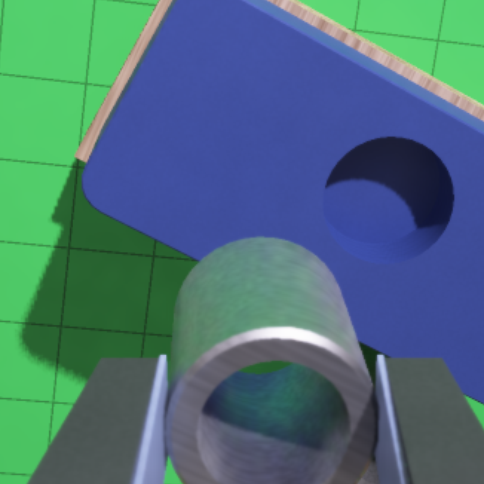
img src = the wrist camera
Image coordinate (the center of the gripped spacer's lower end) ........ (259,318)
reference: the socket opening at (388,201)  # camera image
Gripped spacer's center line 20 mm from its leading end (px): (267,382)
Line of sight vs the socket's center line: 23°
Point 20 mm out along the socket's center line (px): (410,235)
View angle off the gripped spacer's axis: 27°
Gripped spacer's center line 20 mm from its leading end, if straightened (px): (268,382)
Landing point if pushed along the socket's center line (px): (246,222)
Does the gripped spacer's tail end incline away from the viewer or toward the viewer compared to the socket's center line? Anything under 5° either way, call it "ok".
ok
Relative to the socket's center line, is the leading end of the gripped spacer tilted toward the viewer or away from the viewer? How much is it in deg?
0°
